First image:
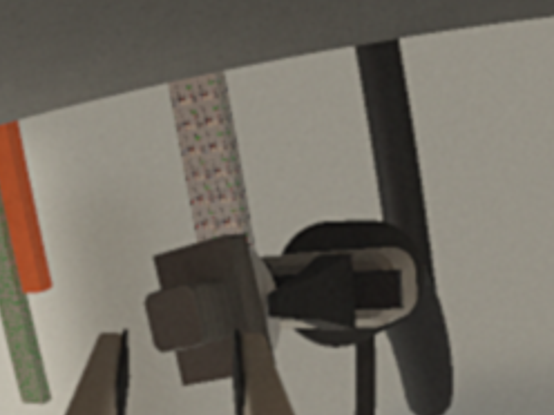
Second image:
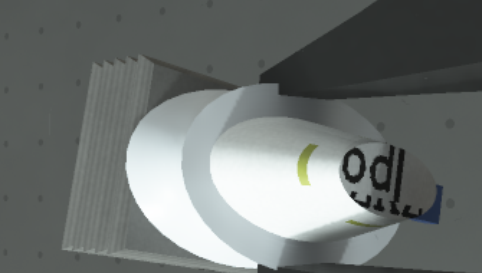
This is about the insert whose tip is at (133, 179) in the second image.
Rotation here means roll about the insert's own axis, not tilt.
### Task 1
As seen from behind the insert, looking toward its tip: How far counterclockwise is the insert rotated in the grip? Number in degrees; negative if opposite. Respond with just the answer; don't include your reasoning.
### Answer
-10
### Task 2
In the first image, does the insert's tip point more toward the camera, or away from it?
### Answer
toward
